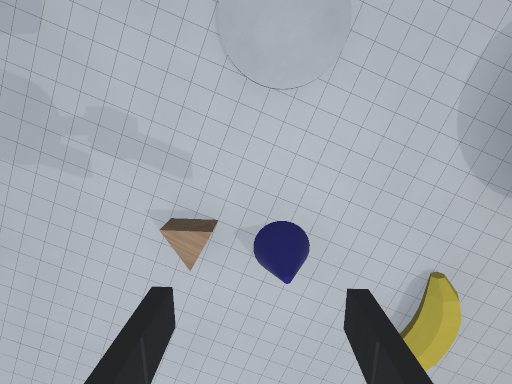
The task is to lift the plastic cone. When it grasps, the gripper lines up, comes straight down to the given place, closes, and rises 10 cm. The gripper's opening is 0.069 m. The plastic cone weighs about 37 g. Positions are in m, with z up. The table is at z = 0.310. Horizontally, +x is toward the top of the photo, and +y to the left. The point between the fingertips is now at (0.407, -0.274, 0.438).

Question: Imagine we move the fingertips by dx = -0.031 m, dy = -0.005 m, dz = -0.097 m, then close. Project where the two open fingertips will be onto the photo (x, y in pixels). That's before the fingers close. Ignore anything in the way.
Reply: (221, 261) and (309, 262)

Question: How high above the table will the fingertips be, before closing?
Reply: 0.031 m

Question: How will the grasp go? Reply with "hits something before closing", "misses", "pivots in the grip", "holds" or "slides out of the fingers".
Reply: holds
